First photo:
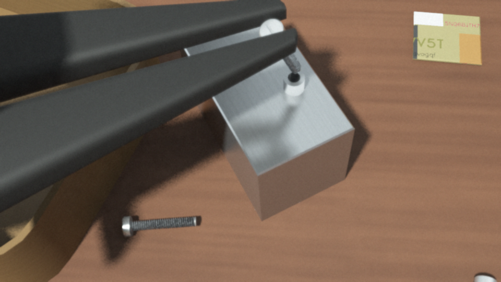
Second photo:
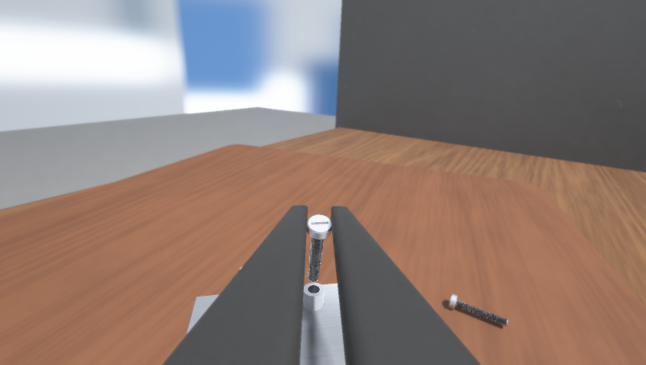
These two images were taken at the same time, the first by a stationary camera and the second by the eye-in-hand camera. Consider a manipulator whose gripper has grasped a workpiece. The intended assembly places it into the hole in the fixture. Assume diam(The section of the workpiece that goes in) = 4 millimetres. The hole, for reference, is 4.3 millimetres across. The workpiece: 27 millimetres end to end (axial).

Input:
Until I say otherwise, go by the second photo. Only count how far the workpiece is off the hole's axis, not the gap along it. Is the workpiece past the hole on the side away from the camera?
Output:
Yes
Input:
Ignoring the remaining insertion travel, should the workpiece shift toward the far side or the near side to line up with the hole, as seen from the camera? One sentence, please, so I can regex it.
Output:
It should shift toward the near side.
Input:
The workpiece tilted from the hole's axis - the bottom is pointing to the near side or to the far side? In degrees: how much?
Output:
19° to the far side
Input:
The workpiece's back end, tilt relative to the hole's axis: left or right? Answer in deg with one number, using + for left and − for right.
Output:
-3
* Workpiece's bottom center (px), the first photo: (296, 68)
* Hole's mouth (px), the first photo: (294, 77)
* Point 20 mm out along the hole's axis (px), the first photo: (295, 41)
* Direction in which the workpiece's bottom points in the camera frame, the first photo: [0.34, 0.32, 0.88]
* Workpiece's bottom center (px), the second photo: (312, 277)
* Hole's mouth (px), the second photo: (313, 289)
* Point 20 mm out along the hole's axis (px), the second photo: (315, 239)
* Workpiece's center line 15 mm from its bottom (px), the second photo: (316, 250)
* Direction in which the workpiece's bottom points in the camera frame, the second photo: [-0.09, 0.77, 0.63]
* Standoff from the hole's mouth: 4 mm
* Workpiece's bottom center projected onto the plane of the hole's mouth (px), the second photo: (312, 287)
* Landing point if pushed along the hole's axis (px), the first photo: (295, 75)
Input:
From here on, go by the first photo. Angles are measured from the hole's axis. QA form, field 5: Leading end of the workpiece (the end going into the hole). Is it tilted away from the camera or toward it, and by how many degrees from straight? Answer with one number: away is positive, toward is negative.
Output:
10°
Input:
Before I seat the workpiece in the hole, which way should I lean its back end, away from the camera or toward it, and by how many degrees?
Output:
Away from the camera, by 10 degrees.
